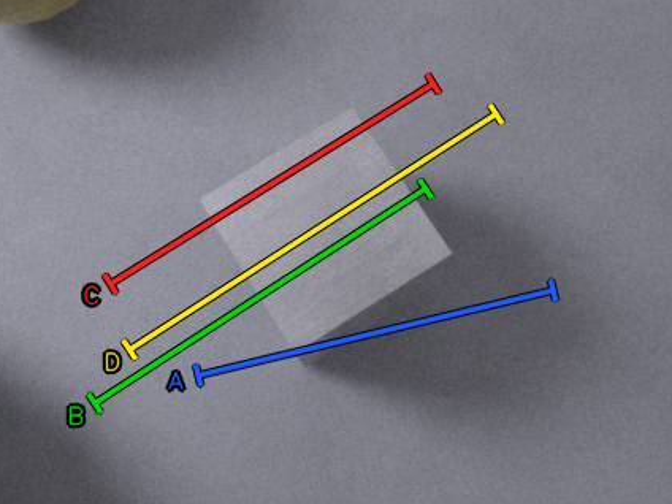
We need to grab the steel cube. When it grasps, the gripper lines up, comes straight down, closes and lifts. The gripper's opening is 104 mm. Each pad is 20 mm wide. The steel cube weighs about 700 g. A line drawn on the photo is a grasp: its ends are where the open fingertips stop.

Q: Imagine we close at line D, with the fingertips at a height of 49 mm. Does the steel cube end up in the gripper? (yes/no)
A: no
